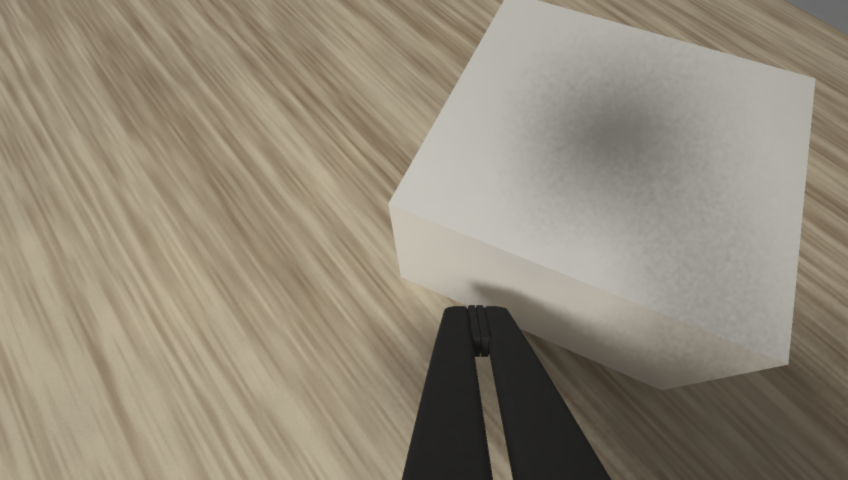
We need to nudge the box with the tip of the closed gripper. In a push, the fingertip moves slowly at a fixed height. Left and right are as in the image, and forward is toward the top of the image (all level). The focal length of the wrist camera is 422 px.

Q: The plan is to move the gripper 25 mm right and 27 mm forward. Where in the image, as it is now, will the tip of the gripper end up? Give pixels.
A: (547, 232)

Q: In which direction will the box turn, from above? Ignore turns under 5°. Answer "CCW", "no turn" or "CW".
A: no turn

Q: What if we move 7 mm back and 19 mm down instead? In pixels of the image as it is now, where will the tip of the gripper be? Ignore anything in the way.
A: (470, 349)

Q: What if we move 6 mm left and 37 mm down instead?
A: (448, 339)
